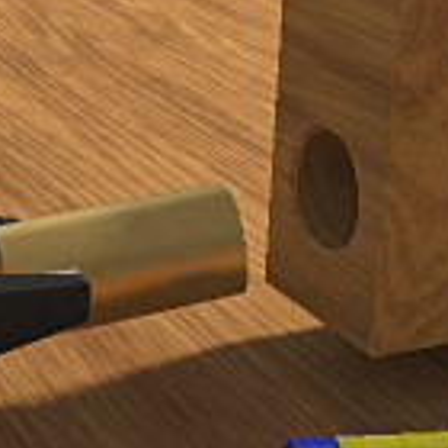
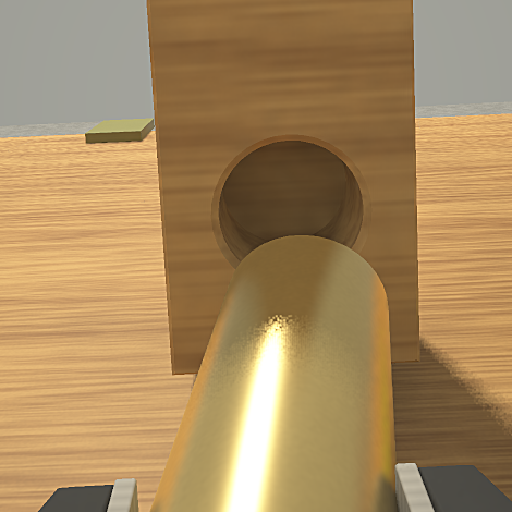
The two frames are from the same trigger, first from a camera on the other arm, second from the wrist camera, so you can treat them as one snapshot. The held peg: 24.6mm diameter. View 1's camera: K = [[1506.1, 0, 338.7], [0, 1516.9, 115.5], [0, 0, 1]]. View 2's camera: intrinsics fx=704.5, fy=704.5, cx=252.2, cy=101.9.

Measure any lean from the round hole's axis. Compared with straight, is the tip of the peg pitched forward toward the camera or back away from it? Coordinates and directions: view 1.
The tip is pitched forward toward the camera.
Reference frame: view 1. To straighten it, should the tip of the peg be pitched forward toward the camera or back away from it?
The tip should be pitched back away from the camera.
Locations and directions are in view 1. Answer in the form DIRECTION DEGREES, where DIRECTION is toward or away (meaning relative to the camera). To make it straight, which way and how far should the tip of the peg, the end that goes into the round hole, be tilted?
away 13
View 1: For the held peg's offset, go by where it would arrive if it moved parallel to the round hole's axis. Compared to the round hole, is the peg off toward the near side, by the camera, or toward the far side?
Toward the far side, 3 mm.
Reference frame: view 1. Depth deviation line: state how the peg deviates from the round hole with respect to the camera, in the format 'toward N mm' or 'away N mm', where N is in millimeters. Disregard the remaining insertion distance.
away 3 mm
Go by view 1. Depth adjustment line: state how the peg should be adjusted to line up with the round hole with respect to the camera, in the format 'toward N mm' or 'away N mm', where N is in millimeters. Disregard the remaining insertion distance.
toward 3 mm
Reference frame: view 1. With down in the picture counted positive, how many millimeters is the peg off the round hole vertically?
8 mm
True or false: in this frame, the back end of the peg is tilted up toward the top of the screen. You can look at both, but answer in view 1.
False
